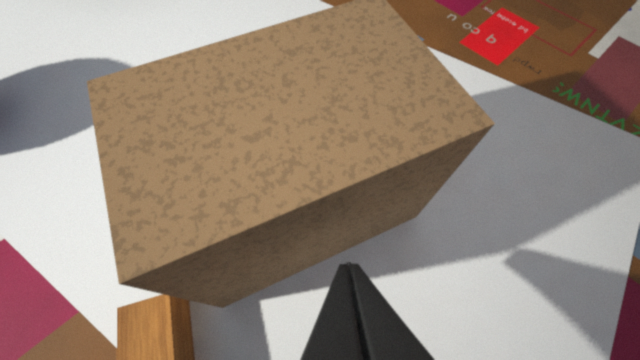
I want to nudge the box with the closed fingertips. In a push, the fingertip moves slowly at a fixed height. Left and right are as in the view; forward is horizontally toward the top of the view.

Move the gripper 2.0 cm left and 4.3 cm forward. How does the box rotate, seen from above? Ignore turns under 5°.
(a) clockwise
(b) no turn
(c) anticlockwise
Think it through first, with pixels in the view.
The push goes from [348, 270] to [295, 163].
In the view, it goes mostly up.
The center of mass is at [293, 166]. Projected to the push's height, it's at [291, 154].
The push's line passes through the center of mass.
Pushing up, through the center of mass, slides it with almost no turn.
Answer: b

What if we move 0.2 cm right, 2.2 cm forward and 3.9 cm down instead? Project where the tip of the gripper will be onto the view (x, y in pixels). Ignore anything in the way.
[344, 239]

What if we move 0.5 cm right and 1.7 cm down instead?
[358, 278]

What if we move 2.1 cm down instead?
[344, 279]
